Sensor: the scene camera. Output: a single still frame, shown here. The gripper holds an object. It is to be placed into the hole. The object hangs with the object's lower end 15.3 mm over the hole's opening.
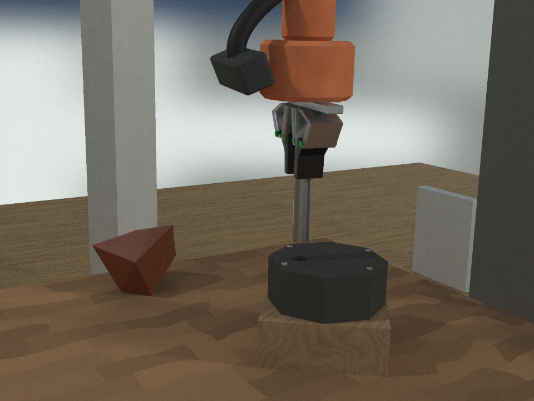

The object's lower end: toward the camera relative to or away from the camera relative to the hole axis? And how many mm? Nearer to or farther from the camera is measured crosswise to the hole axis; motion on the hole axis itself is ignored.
Can't tell exactly from this view: probably between 7 mm toward and 5 mm away. I'd look again from closer, or from another side.
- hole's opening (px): (299, 258)
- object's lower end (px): (300, 240)
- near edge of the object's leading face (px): (300, 242)
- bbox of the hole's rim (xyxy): [291, 256, 308, 261]
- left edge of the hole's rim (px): (291, 258)
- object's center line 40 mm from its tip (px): (301, 191)
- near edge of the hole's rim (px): (299, 261)
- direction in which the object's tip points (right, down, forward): [-0.02, 0.97, 0.22]
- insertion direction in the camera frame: [-0.02, 0.97, 0.22]
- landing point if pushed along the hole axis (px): (299, 258)
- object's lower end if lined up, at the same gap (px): (300, 240)
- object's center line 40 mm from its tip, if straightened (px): (301, 191)
